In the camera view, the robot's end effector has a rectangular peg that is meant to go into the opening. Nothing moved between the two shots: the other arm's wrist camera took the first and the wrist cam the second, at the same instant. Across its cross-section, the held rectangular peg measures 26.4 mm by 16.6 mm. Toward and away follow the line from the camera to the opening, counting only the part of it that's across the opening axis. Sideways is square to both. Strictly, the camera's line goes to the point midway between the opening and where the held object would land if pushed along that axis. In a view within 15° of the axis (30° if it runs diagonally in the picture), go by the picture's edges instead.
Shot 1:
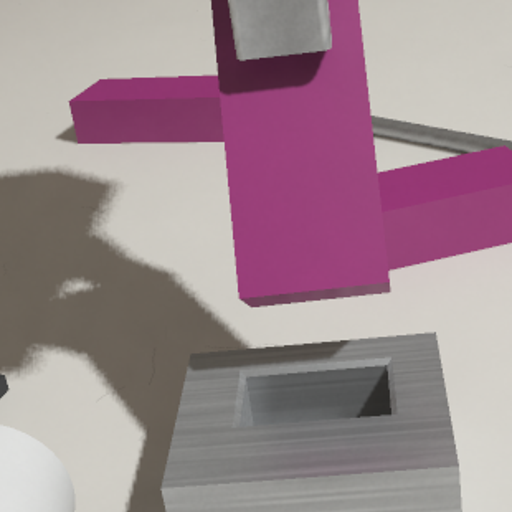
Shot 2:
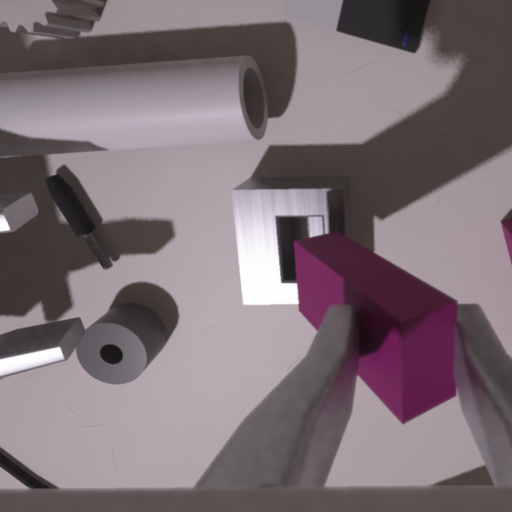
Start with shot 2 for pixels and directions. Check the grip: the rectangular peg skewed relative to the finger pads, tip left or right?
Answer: left
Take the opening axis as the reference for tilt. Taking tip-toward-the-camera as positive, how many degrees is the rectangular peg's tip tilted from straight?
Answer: -18 degrees
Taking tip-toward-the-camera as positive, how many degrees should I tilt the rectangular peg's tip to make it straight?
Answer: 18 degrees
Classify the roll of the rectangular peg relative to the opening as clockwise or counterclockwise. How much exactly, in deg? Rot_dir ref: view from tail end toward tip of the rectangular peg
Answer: 0 degrees
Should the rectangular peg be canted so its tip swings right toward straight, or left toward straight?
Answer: Right
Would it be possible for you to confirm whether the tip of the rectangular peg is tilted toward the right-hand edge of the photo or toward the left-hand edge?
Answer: It is tilted toward the left-hand edge.
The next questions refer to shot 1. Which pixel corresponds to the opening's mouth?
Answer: (314, 391)
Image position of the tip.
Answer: (317, 295)
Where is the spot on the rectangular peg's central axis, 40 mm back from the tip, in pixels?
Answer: (295, 82)
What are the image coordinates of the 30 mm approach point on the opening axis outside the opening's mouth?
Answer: (294, 240)
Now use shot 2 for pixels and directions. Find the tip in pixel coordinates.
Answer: (318, 270)
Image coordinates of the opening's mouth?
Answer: (302, 250)
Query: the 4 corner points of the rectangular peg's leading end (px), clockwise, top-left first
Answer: (293, 240), (337, 231), (340, 297), (298, 310)
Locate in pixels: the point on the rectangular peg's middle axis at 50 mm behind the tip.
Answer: (396, 333)
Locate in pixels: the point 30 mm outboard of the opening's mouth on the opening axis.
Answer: (282, 285)
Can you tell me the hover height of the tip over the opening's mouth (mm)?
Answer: 14.7 mm
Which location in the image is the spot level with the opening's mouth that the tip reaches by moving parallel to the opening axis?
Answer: (324, 254)
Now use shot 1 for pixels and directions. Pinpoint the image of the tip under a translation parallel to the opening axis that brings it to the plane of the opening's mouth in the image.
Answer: (326, 364)
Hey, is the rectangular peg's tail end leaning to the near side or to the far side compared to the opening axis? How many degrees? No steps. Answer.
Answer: far side, 34 degrees
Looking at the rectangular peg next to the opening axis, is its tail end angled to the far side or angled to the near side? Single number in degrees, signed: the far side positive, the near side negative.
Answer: +34
